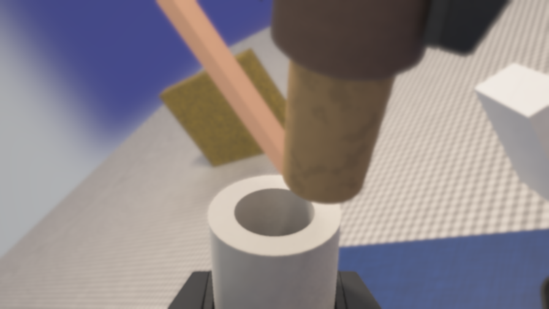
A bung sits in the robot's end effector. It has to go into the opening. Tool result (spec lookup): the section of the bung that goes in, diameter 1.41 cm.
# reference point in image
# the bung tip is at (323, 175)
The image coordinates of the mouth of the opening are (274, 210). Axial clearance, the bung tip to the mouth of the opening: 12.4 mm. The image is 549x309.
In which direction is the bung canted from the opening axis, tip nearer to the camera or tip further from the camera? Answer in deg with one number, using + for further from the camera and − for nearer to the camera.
9
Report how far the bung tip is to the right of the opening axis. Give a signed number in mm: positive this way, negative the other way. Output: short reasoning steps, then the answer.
Tip at (323, 175), opening at (274, 210)
Gap along the axis ≈ 12.4 mm
Pushed straight in, it lands at (319, 237)
Its miss has a component of 45.7 px to the right
Scale that way ≈ 5.74 px/mm
Offset = 45.7 / 5.74 = 8.0 mm
Answer: 8.0
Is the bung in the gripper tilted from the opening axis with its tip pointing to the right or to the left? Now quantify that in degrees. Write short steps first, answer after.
Tip at (323, 175)
20 mm back along its center line: (343, 62)
If it were straight, that would be at (329, 51)
The difference has a component of 12.1 px to the right
At about 7.47 px/mm, that's 12.1 / 7.47 = 1.6 mm
Its tail end leans asin(1.6 / 20) = 5° that way, so its tip points to the left
Answer: left, 5 deg
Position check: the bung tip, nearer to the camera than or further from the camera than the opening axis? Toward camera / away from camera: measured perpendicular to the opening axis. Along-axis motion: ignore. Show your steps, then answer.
Tip at (323, 175), opening at (274, 210)
Gap along the axis ≈ 12.4 mm
Pushed straight in, it lands at (319, 237)
Its miss has a component of 25.1 px nearer to the camera
Scale that way ≈ 3.55 px/mm
Offset = 25.1 / 3.55 = 7.1 mm
Answer: nearer
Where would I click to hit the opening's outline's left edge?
(234, 209)
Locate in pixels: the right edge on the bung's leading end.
(364, 178)
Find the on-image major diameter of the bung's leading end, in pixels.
83 px
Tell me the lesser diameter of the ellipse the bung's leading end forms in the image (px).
54 px
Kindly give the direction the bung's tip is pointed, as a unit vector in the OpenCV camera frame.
[-0.07, 0.77, 0.63]
